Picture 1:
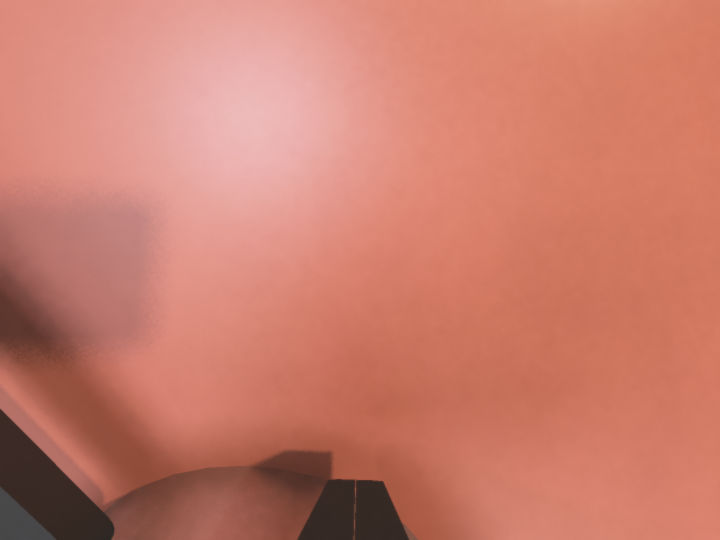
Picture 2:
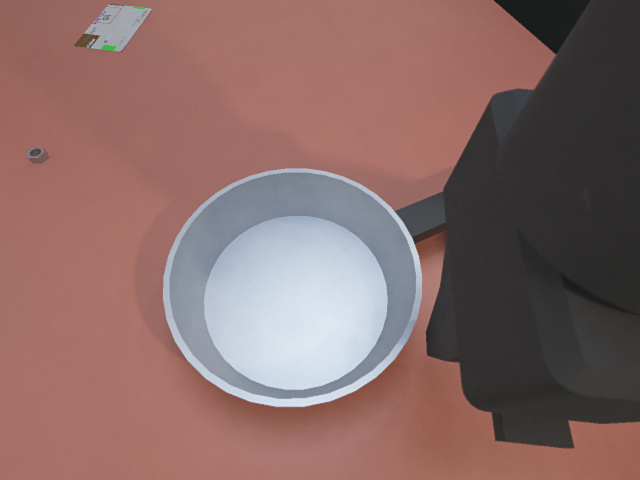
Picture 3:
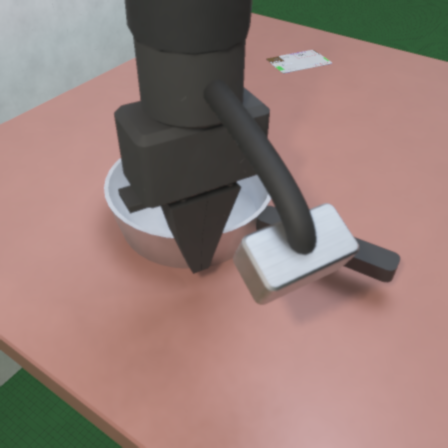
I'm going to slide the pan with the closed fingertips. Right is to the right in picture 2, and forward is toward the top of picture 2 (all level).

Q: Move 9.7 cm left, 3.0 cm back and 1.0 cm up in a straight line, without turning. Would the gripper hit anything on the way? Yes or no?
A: Yes
